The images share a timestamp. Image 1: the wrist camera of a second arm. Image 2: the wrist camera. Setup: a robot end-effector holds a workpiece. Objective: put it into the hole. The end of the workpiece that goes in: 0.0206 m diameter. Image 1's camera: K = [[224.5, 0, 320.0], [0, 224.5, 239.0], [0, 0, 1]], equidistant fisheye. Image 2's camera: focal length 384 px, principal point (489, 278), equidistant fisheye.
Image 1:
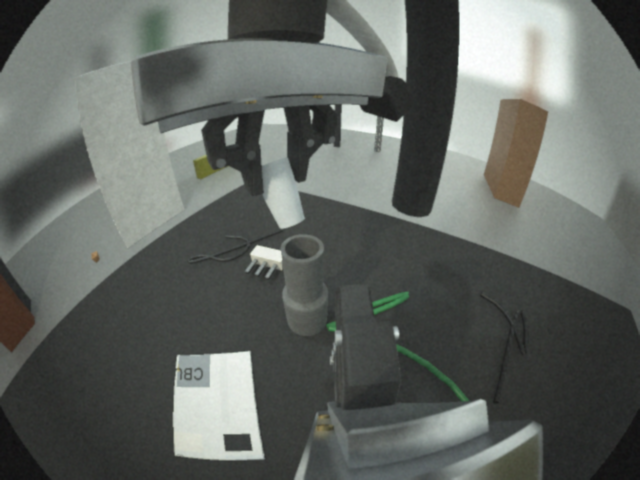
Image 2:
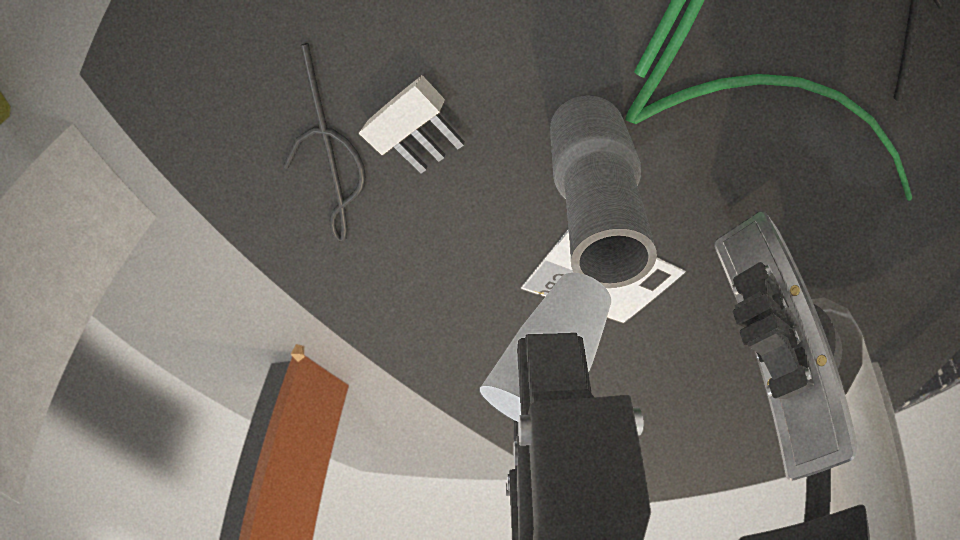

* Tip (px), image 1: (292, 222)
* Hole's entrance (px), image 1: (302, 247)
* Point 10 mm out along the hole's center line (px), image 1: (301, 234)
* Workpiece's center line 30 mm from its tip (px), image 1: (274, 176)
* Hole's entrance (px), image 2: (614, 261)
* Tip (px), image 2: (584, 293)
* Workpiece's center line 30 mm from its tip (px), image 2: (535, 384)
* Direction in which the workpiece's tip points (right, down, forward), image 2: [0.51, -0.72, 0.48]
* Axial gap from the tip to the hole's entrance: 12.8 mm
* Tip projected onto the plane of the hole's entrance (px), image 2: (581, 259)
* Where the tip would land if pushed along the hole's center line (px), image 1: (293, 239)

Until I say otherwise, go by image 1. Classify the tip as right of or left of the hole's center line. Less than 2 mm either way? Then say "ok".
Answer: Left

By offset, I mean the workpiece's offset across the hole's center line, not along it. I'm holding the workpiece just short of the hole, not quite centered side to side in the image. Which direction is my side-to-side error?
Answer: Leftward.

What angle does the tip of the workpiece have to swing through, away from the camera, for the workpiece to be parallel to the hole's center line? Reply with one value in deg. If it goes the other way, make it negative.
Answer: 21

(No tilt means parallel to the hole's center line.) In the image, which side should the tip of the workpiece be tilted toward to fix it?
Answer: Left

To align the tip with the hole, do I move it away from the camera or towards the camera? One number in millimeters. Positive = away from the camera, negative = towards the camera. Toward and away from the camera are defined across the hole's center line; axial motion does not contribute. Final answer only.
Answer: -8.7

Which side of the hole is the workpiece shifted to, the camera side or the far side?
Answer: The far side, 8.7 mm.

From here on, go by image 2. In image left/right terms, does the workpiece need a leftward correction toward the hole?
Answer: No

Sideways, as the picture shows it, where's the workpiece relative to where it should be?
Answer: Too far left
